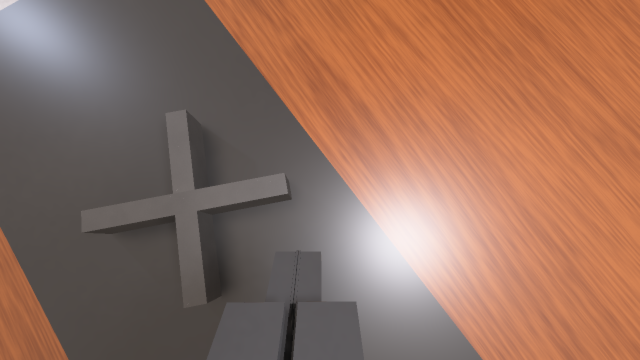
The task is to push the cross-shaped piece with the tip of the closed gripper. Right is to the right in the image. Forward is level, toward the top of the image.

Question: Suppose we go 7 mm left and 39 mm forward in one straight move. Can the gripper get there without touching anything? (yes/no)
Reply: yes
